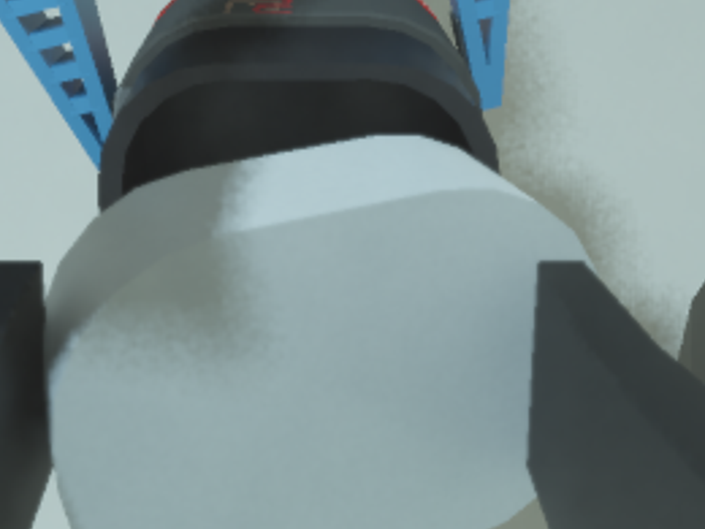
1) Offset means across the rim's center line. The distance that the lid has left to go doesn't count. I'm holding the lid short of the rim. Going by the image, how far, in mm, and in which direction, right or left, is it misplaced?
1 mm, left
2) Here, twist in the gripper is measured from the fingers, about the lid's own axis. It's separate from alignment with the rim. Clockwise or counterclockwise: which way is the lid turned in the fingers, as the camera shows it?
counterclockwise
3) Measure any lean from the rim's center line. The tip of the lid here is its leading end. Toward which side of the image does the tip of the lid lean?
Left
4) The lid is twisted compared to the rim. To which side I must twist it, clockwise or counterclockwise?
Clockwise
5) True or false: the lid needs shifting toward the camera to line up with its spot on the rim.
True
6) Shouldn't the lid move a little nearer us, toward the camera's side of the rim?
Yes
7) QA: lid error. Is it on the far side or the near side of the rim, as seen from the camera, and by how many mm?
Far side, 6 mm
